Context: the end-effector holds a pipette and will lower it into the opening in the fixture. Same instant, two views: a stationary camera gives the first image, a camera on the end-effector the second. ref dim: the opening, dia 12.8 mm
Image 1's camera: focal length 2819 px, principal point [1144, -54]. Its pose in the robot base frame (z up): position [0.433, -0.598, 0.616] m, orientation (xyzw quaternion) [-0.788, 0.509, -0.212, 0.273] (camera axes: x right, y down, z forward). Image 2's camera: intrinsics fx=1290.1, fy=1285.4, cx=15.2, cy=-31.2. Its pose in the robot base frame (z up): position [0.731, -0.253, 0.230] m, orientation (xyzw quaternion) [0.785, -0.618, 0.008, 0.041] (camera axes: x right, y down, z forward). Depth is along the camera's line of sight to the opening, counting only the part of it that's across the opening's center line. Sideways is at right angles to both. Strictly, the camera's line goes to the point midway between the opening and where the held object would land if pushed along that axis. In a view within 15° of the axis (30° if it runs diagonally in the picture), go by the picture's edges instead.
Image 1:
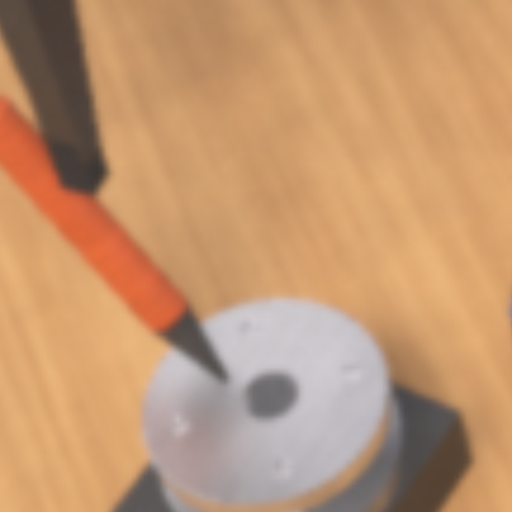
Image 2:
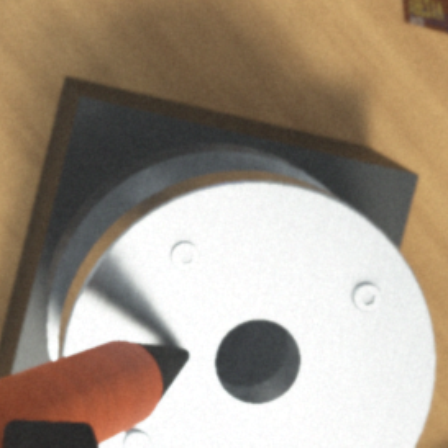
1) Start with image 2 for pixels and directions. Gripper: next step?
Tilt the pipette's rear end 31° right and 9° down in the image, pivoting on its tip. Shift the pipette 10.6 mm right and 1.4 mm down in the image. Then slide it straight in.
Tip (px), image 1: [227, 380]
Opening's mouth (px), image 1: [270, 395]
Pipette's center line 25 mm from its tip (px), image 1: [159, 305]
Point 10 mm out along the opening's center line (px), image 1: [262, 371]
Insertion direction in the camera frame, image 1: [-0.06, 0.65, 0.76]
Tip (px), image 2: [184, 355]
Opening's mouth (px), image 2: [257, 361]
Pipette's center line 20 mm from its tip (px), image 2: [130, 379]
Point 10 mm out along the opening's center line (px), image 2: [276, 388]
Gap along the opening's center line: 0.7 mm
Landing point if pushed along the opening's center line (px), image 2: [183, 353]
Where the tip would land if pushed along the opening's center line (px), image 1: [227, 382]
